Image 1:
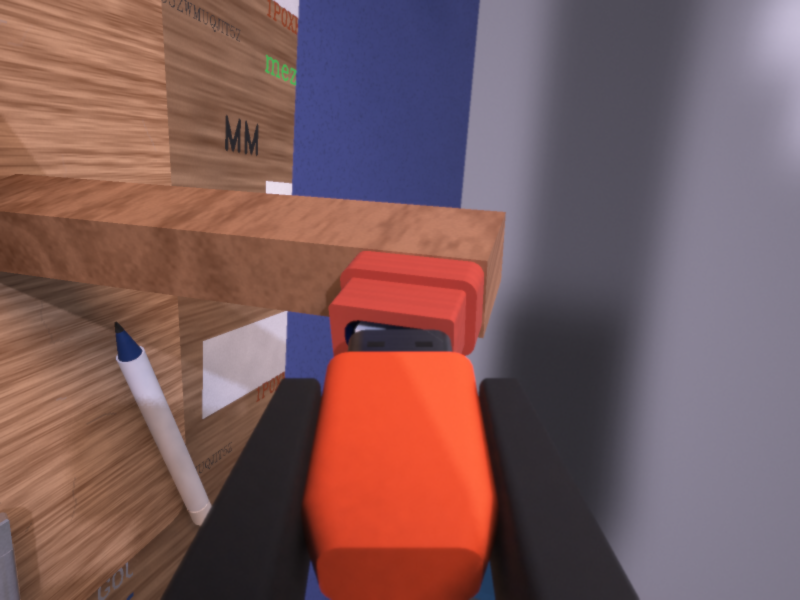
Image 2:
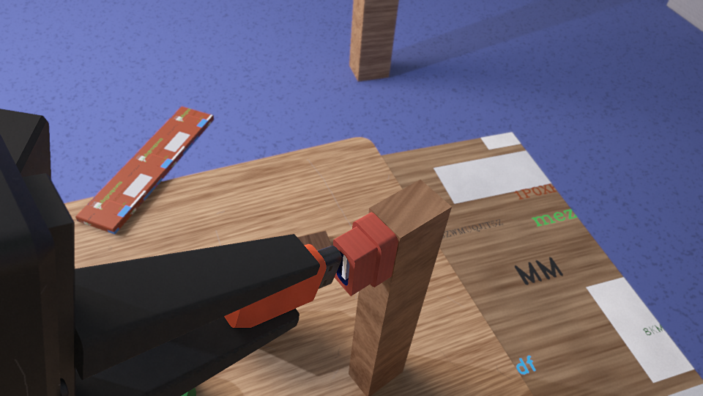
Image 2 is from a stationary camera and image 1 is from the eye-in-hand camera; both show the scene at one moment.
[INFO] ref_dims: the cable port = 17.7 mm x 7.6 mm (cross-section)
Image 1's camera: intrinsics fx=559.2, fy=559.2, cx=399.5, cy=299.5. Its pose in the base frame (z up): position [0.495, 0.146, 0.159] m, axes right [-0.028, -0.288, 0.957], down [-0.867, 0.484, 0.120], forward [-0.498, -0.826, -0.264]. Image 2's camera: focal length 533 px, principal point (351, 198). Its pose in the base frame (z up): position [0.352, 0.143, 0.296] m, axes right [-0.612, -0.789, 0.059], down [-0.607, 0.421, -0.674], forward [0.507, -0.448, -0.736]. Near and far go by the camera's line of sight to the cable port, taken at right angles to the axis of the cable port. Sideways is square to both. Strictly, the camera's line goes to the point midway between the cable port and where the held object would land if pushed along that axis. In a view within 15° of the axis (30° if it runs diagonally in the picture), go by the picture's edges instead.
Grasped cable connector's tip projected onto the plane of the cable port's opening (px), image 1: (406, 334)
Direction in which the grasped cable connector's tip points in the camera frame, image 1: [0.00, -0.50, 0.86]
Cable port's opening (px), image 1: (390, 342)
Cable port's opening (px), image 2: (342, 268)
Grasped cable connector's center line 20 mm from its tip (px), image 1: (400, 429)

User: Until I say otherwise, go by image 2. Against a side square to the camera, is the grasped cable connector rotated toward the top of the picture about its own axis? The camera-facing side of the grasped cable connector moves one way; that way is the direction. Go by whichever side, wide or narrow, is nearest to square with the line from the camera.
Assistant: Yes

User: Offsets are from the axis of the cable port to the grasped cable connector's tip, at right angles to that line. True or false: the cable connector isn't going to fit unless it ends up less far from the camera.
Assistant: False
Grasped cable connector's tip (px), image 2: (331, 265)
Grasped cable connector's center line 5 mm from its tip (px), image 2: (320, 269)
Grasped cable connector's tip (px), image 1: (400, 346)
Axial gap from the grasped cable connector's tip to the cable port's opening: 3.8 mm

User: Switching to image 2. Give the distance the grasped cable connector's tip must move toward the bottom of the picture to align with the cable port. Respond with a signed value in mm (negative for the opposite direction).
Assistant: 3.3
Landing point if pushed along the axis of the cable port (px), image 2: (339, 260)

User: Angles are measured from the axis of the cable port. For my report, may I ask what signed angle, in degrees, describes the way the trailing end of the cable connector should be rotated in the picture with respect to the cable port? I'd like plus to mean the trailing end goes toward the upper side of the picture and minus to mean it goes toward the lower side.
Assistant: -8°

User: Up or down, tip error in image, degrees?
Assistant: Down 8°
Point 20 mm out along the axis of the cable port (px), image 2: (298, 295)

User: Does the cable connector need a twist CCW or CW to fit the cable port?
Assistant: It needs a 2° twist CCW.

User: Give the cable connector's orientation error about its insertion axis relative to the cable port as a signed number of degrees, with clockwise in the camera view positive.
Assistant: 2°

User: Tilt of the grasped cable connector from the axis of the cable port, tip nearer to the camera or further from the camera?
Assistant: Further

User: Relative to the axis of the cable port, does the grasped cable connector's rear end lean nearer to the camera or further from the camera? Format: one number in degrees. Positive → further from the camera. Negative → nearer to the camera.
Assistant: -15

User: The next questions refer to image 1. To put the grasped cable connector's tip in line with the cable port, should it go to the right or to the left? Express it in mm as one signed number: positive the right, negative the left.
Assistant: -1.8

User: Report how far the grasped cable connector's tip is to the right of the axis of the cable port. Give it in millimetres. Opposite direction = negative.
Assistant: 1.8

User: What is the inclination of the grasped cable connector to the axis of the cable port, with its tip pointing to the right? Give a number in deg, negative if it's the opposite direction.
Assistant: -15

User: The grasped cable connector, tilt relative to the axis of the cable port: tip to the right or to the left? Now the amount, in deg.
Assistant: Left, 15 degrees
